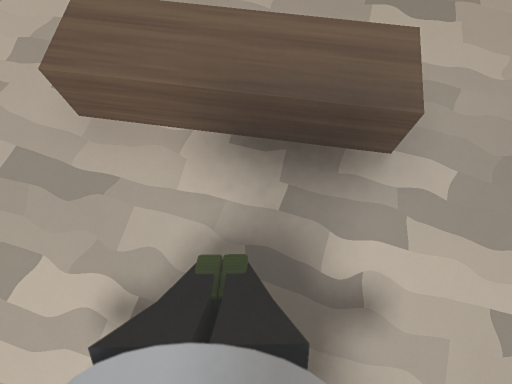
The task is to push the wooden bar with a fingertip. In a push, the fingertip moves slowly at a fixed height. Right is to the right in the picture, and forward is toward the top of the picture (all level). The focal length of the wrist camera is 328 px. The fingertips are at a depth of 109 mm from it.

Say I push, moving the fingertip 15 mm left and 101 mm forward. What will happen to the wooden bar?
It slides, and turns clockwise by about 30° (seen from above).
